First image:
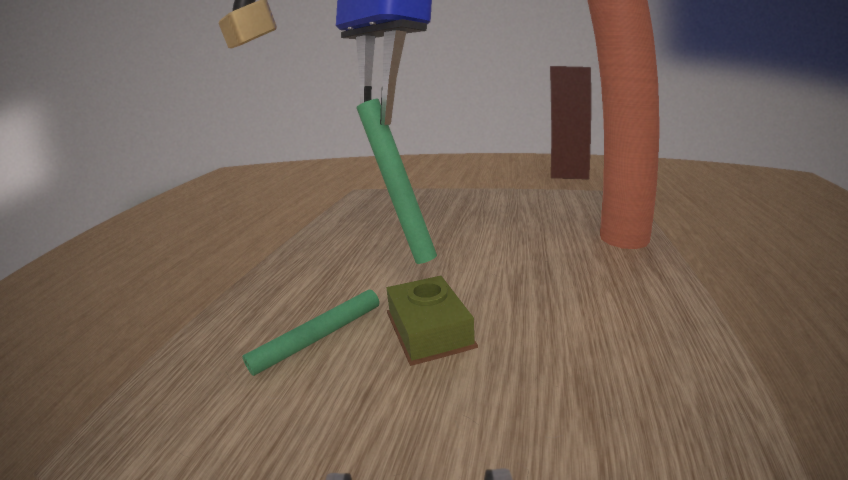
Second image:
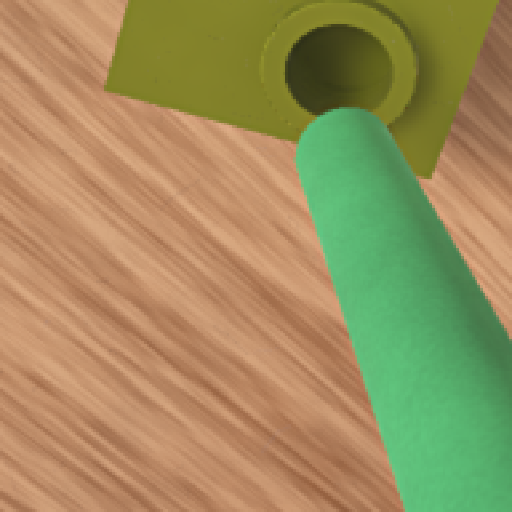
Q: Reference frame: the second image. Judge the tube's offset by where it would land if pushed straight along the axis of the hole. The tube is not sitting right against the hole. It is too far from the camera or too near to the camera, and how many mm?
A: Too far from the camera, by 3.4 mm.
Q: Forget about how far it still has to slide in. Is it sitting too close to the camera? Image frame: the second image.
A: No
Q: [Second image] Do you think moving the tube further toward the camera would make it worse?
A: No
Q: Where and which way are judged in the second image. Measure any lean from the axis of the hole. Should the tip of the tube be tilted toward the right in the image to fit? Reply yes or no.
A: yes
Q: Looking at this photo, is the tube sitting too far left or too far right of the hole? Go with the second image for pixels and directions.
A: It's sitting too far right.
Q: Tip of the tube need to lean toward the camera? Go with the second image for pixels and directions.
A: Yes
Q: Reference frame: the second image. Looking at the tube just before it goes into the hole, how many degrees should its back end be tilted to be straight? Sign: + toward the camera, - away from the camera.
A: -12°
